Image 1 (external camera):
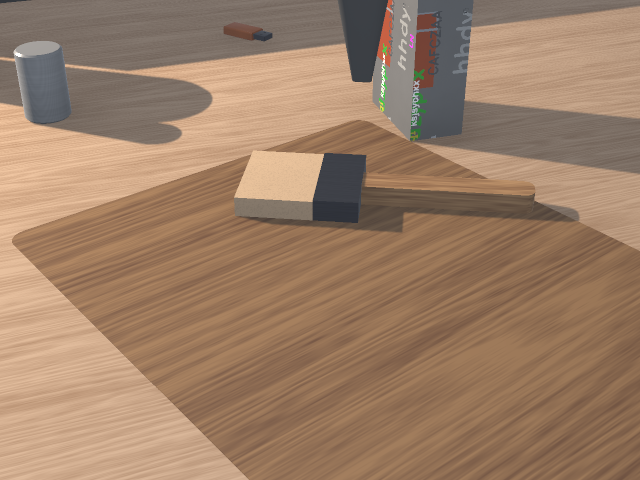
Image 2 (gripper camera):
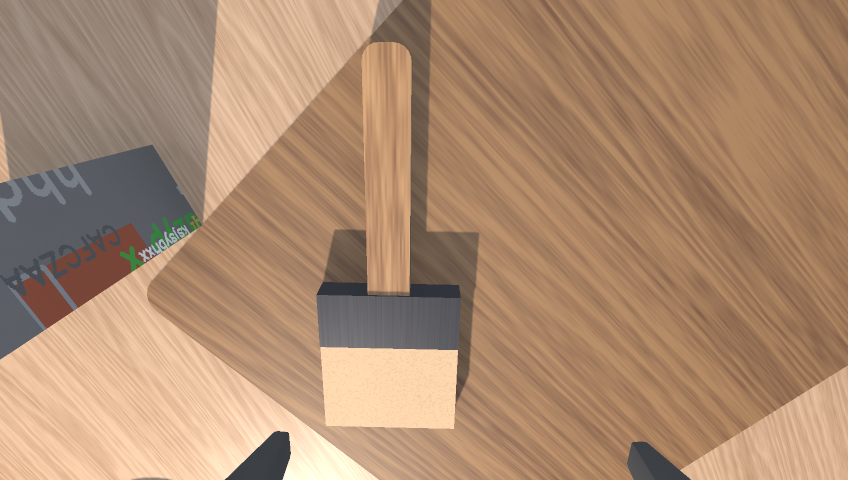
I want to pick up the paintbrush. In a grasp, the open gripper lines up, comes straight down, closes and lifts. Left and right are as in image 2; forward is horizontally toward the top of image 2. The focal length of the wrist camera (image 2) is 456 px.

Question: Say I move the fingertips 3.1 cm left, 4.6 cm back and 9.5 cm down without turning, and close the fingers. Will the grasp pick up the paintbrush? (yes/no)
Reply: yes
